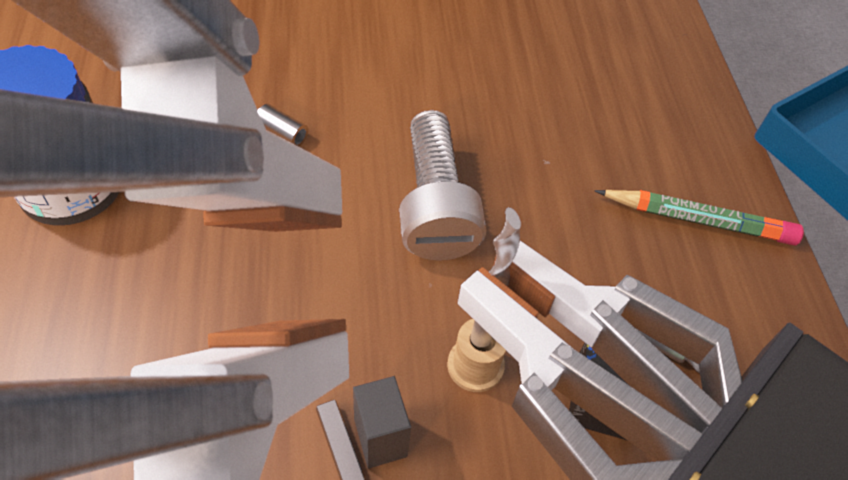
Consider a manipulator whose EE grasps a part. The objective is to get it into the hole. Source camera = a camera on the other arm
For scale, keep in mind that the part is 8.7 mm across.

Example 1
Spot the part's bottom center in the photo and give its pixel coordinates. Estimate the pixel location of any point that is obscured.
[480, 338]

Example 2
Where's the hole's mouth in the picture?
[482, 339]

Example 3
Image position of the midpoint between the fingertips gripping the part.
[486, 270]

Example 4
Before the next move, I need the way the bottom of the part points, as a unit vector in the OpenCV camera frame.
[-0.06, 0.56, 0.82]

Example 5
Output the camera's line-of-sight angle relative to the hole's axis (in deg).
28

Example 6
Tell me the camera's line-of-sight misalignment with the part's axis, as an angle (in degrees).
28

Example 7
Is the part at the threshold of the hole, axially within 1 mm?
yes

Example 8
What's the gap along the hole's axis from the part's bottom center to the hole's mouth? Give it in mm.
0.2 mm

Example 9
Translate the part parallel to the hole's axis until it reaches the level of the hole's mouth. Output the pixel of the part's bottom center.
[480, 338]

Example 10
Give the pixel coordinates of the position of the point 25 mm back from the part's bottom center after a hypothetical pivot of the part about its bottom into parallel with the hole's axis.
[489, 307]

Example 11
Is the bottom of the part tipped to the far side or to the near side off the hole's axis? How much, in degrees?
0 degrees

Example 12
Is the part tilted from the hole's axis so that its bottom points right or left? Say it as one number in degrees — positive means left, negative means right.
0
